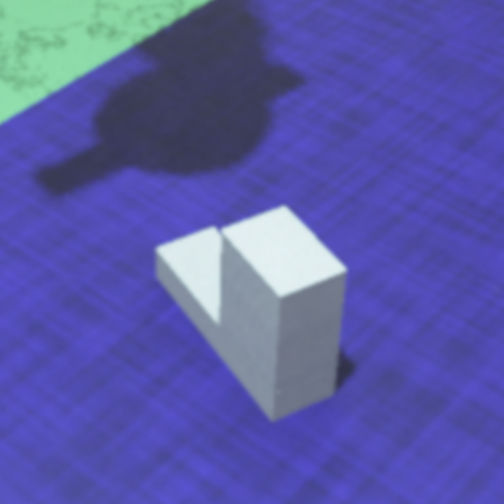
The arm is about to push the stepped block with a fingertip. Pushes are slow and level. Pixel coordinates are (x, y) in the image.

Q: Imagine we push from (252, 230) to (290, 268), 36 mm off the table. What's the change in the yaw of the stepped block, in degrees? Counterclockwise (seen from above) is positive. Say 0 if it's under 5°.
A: -10
